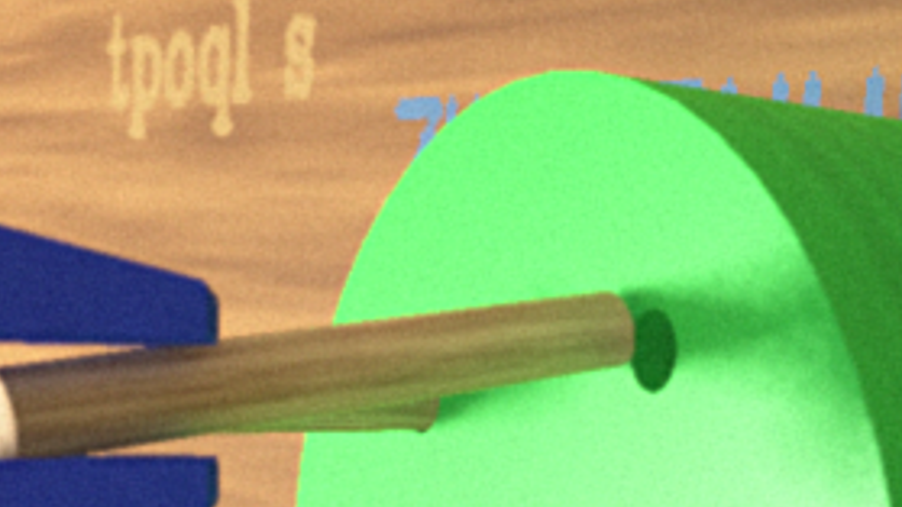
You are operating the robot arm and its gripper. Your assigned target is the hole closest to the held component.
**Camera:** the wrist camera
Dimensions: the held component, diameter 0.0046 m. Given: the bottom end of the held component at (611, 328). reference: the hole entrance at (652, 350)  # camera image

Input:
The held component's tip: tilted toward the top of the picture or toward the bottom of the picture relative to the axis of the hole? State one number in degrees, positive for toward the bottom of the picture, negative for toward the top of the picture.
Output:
-10
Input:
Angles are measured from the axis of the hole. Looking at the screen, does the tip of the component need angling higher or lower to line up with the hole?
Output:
Lower
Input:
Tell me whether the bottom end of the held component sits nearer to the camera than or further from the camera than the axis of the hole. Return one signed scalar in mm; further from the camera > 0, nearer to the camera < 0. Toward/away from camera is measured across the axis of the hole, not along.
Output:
3
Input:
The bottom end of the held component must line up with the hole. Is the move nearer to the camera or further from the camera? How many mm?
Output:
nearer, 3 mm
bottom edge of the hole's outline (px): (651, 393)
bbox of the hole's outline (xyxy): [629, 308, 676, 393]
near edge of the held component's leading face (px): (633, 329)
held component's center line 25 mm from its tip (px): (115, 400)
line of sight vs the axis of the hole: 59°
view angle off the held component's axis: 61°
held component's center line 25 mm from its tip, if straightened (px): (106, 311)
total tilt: 10°
